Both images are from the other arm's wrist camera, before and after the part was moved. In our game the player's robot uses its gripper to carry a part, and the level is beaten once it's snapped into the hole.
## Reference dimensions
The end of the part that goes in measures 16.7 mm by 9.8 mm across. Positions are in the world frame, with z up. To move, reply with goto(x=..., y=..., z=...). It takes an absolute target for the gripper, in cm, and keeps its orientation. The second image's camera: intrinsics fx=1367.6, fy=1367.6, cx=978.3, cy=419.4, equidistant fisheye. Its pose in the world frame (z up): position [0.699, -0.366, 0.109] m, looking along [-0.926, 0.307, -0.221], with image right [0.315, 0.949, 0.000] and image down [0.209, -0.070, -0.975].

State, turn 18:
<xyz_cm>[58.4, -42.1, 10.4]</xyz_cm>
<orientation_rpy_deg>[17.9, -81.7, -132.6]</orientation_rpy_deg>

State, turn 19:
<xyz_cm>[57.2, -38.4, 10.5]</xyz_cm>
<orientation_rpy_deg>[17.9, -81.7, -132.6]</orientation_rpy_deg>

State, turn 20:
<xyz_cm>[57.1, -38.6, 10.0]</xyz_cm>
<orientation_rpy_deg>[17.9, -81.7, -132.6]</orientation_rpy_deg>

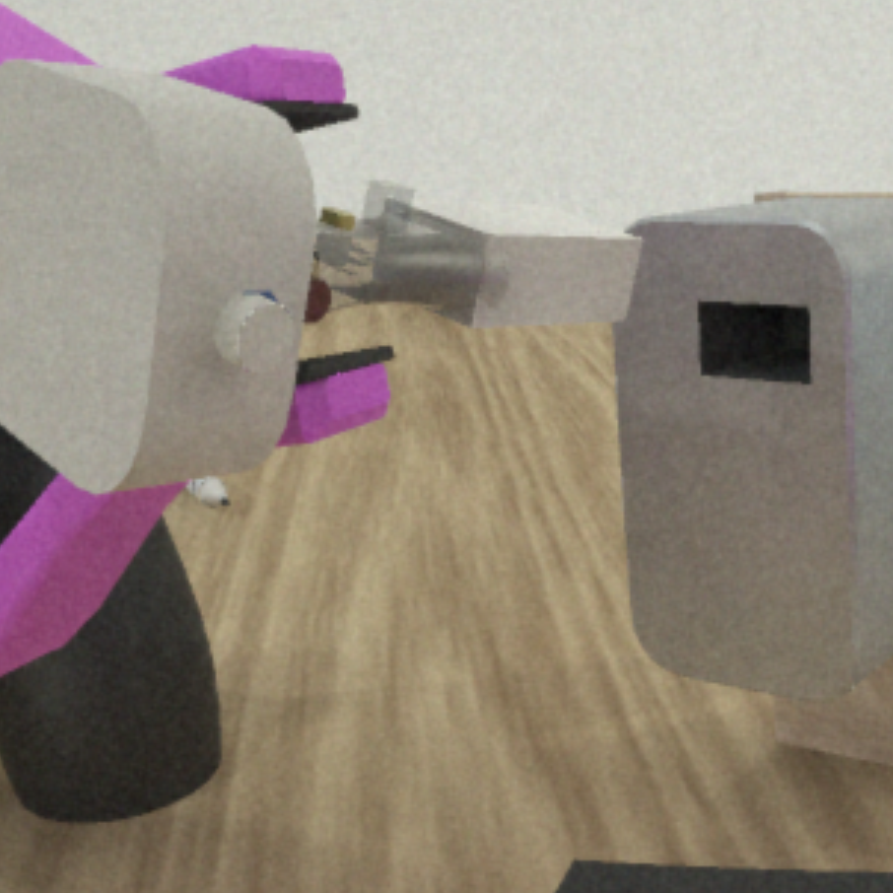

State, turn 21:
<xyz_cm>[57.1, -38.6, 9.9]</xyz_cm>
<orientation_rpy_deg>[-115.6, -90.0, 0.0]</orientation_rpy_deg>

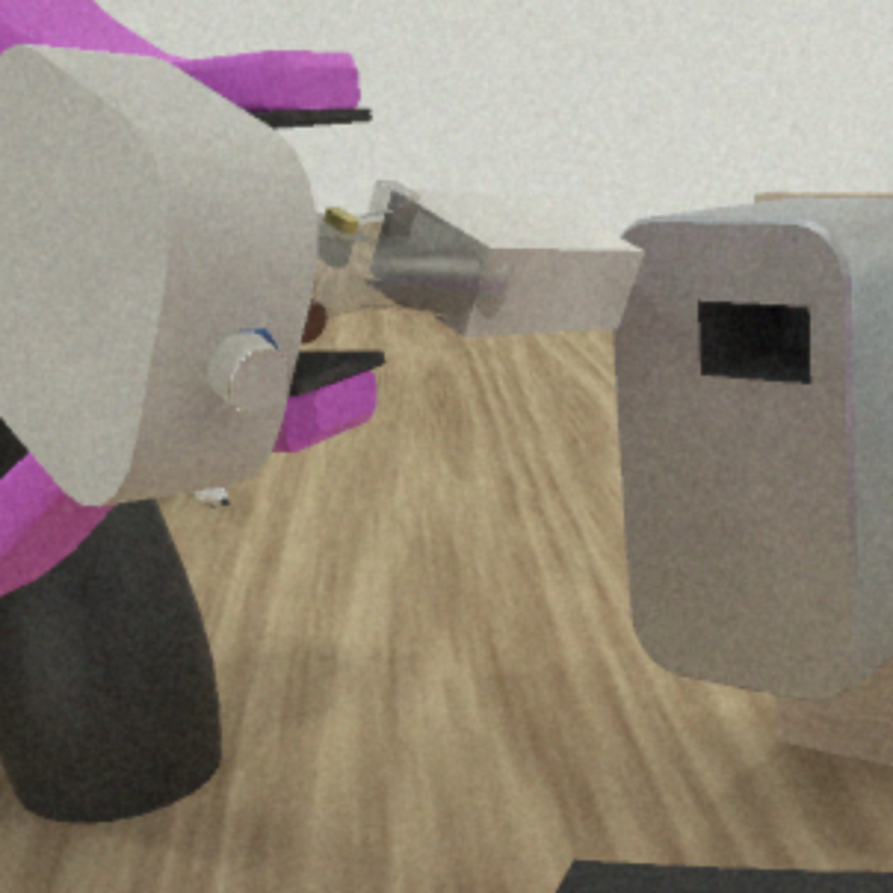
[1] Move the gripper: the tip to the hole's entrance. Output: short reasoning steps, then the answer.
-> Now at [57.1, -38.6, 9.9]
Move by [-1.1, 2.2, -1.3]
x: 57.1 - 1.1 = 56.0
y: -38.6 + 2.2 = -36.4
z: 9.9 - 1.3 = 8.6
=> goto(x=56.0, y=-36.4, z=8.6)
